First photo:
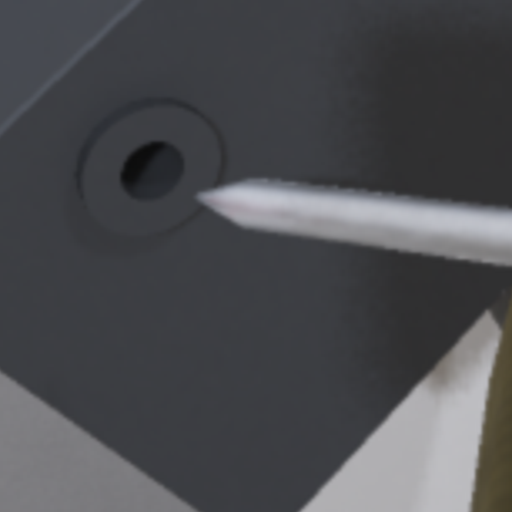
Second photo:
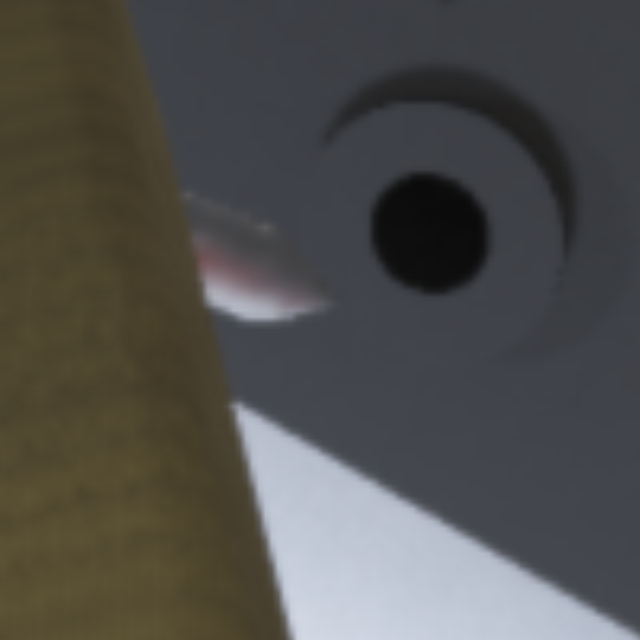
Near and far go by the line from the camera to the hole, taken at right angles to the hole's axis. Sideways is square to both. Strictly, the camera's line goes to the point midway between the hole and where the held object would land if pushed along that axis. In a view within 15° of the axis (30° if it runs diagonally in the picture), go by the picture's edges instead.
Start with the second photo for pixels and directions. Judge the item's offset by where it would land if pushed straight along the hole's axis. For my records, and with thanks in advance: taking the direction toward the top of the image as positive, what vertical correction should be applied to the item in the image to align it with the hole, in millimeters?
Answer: +1.1 mm
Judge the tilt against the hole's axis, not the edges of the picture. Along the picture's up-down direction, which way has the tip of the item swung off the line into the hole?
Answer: Downward
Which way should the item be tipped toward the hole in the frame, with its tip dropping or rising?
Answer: rising
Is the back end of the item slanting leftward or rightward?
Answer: It slants leftward.
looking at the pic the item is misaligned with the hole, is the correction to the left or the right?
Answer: to the right
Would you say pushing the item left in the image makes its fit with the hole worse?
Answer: Yes
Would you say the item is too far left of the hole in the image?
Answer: Yes
